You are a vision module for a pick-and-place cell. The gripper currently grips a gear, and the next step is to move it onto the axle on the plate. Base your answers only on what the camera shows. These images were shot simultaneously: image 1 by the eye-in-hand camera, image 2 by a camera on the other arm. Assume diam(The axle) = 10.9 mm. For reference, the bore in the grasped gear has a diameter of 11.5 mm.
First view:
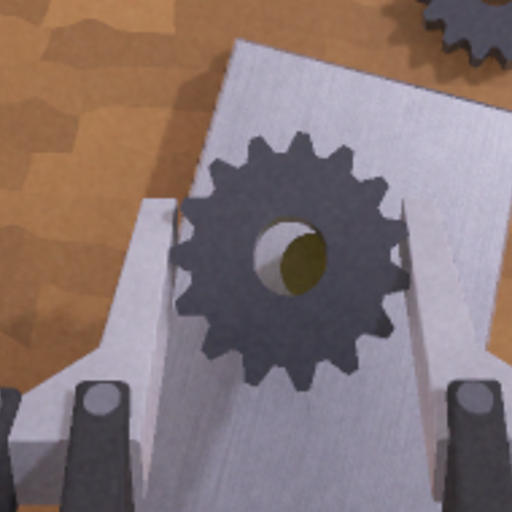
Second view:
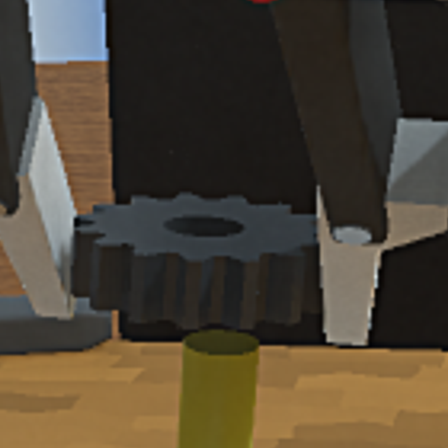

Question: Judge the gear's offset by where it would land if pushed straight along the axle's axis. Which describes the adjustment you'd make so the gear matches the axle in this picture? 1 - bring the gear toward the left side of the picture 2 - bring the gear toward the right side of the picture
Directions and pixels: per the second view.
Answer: 2

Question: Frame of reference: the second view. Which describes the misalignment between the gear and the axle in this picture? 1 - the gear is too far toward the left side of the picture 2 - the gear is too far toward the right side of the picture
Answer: 1

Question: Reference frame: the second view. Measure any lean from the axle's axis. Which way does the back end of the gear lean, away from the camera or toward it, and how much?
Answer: Away from the camera, 2 degrees.

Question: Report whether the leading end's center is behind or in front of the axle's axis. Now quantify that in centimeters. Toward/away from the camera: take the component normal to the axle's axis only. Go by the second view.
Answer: Behind, 0.2 cm

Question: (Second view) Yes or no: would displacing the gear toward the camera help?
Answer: Yes
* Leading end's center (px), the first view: (289, 259)
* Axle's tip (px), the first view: (312, 267)
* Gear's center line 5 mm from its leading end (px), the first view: (290, 257)
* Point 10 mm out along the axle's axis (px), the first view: (314, 266)
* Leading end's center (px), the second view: (198, 291)
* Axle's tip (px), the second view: (221, 342)
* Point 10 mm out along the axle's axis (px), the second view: (225, 276)
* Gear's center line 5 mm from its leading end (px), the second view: (201, 257)
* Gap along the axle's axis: 0.7 cm
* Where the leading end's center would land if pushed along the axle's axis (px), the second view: (195, 337)
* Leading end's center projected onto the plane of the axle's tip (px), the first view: (289, 260)
